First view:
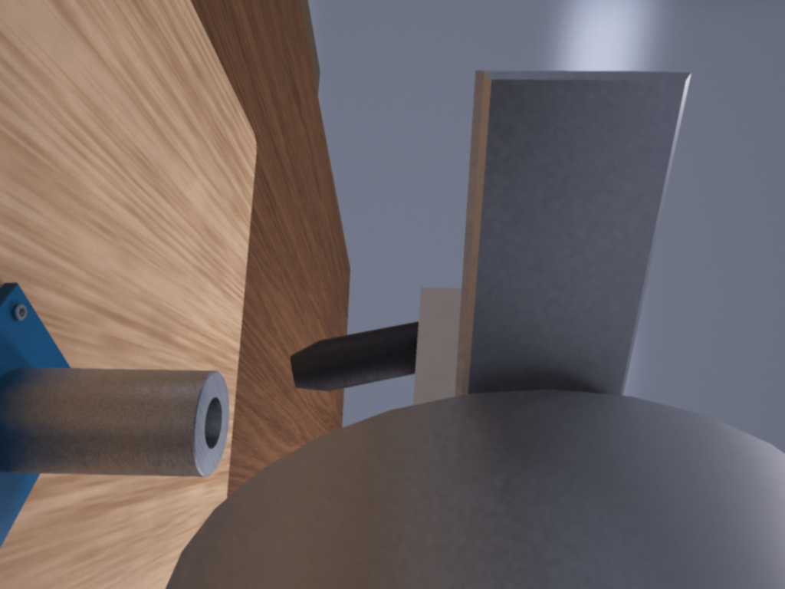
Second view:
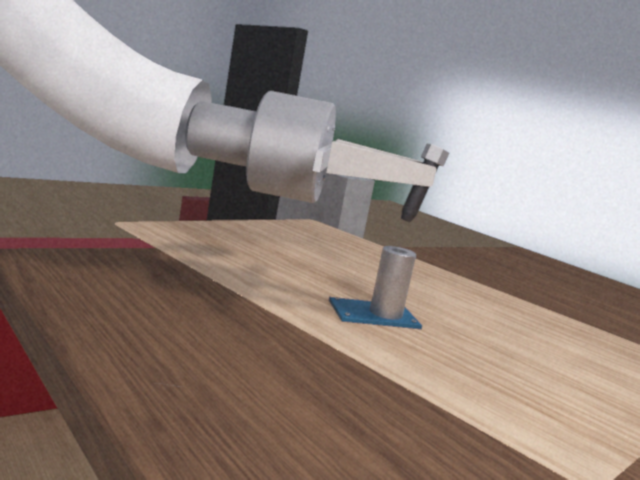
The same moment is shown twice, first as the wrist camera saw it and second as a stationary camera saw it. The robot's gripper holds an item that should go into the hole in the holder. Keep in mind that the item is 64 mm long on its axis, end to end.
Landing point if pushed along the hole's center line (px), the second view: (399, 246)
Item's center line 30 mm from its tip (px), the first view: (409, 348)
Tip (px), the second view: (405, 220)
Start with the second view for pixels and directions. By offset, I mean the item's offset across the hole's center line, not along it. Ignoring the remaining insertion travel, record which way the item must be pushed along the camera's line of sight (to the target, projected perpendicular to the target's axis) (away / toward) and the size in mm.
Toward, 15.9 mm
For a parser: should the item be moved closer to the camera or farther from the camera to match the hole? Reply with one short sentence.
It should be moved closer to the camera.
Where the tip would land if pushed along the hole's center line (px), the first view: (206, 370)
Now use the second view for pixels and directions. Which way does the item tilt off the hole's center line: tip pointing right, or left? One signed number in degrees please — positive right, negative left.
-12
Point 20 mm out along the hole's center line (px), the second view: (404, 226)
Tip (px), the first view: (293, 371)
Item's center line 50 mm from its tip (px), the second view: (431, 163)
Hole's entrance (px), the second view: (399, 250)
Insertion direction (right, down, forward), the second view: [-0.18, 0.96, 0.21]
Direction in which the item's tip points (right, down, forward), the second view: [-0.40, 0.91, 0.11]
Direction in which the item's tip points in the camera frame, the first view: [-0.98, 0.18, -0.13]
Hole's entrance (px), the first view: (213, 422)
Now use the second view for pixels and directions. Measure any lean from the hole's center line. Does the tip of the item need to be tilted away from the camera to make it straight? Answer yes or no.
yes
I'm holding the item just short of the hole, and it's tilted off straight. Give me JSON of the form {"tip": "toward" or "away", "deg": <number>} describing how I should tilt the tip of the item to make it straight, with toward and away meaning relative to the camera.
{"tip": "away", "deg": 7}
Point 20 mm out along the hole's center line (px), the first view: (289, 424)
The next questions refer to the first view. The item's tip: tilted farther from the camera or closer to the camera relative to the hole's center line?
Closer
